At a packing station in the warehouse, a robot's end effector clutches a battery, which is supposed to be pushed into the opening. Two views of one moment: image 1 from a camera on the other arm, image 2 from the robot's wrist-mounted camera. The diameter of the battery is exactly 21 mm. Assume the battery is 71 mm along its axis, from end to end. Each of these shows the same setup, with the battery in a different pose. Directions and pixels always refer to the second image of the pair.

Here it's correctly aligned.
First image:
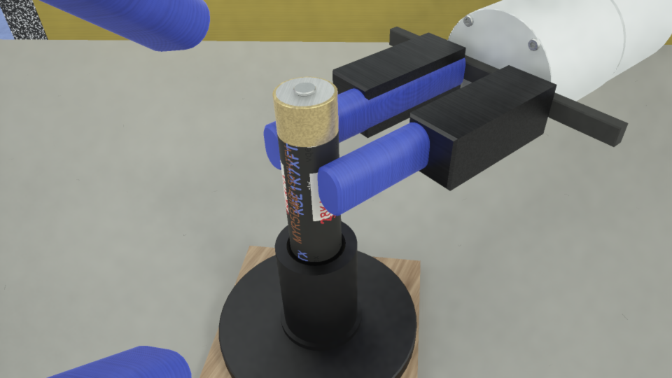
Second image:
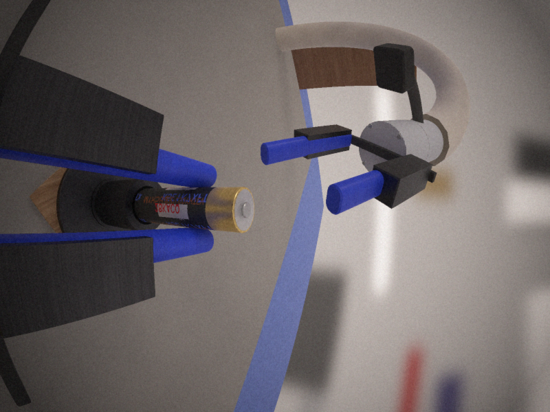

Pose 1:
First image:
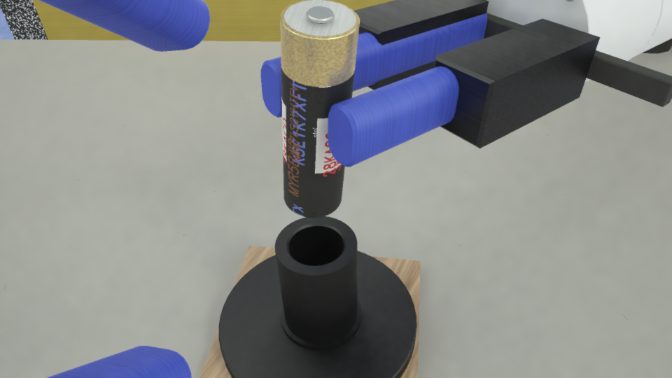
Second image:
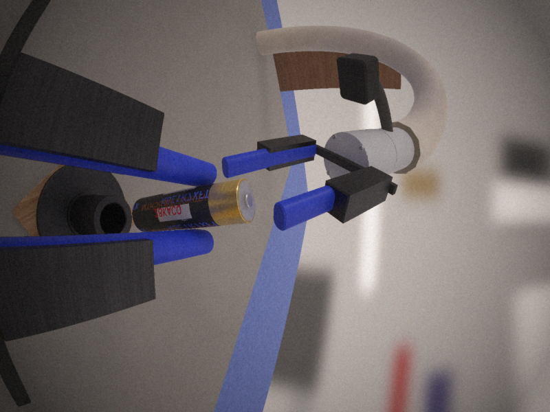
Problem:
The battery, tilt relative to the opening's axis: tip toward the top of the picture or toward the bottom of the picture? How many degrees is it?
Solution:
Down, 9°
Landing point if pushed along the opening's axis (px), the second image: [117, 212]
